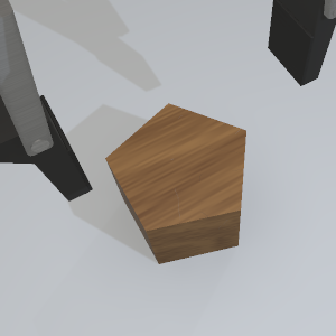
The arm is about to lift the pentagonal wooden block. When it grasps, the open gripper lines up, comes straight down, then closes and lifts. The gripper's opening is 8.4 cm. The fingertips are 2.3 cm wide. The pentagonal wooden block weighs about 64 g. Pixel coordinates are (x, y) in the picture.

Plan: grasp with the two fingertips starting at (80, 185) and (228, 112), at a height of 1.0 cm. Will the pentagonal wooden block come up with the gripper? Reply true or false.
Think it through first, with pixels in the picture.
Way in: clear.
The fingers overlap it by 3.3 cm from their tips.
They only catch its edge, so the first finger pushes it aside.
Answer: false
